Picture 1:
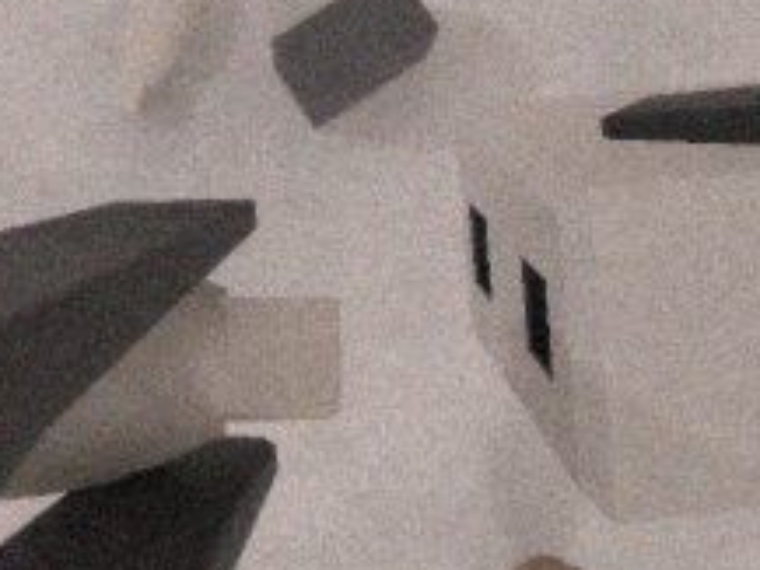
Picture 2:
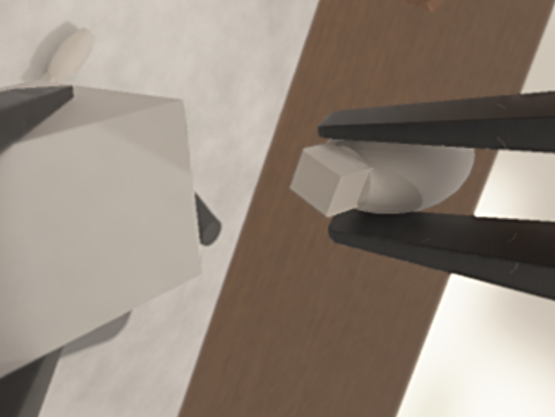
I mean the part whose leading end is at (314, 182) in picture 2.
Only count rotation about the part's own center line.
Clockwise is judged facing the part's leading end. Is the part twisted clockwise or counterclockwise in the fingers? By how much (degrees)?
Clockwise, 23.5°

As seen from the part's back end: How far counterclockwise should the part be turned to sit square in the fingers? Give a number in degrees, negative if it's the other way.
-23.5

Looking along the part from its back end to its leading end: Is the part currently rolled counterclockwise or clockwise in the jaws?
Counterclockwise

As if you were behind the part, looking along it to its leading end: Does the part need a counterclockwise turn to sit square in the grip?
No
